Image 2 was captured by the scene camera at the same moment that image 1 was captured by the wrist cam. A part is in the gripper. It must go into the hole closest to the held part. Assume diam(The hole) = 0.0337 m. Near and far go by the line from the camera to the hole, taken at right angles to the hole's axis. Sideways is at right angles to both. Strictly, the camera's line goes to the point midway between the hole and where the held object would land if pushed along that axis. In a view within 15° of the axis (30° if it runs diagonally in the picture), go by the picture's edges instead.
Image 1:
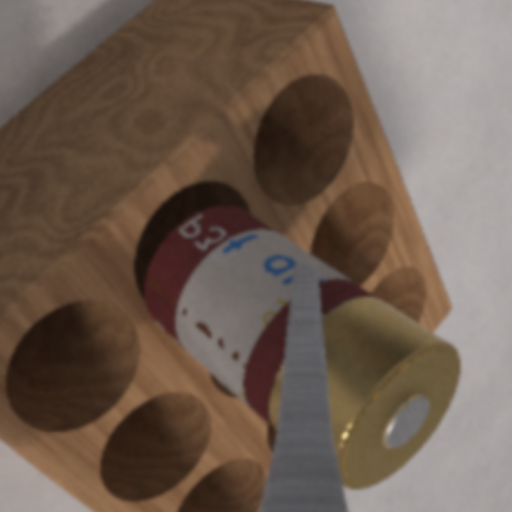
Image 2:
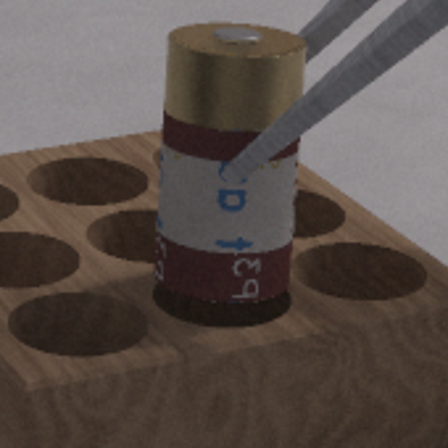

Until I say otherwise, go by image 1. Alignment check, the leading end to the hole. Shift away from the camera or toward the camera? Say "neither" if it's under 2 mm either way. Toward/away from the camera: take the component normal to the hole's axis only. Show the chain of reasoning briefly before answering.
Image 1: leading end at [205, 270], hole at [196, 250]
Image 2: leading end at [221, 279], hole at [221, 296]
Let g be the gap along the axis, d the offset away from image 1's camera, and s the offset downward in image 1
s ≈ 2.8 mm
In image 1 it looks 4.0 mm out along the axis: 0.69 g + 0.72 d - 0.01 s = 4.0
In image 2 it looks -0.3 mm across the axis (right is positive): -0.73 d + 0.68 s = -0.3
Solving: g = 2.7 mm, d = 3.0 mm
=> toward
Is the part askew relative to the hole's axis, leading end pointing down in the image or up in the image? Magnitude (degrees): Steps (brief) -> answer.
Leading end at [205, 270]
50 mm back along its center line: [361, 389]
If it were straight, that would be at [367, 367]
The difference has a component of 22.6 px down in the image
At about 5.24 px/mm, that's 22.6 / 5.24 = 4.3 mm
Its rear end leans asin(4.3 / 50) = 5° that way, so its leading end points up in the image
=> up, 5°
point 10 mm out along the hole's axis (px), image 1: [223, 266]
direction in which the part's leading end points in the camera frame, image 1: [-0.66, -0.29, 0.70]
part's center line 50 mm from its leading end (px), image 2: [234, 82]
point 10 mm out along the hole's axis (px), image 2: [223, 259]
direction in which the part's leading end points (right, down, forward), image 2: [-0.03, 0.97, 0.24]
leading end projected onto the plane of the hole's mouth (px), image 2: [221, 289]
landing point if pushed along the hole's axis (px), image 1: [198, 265]
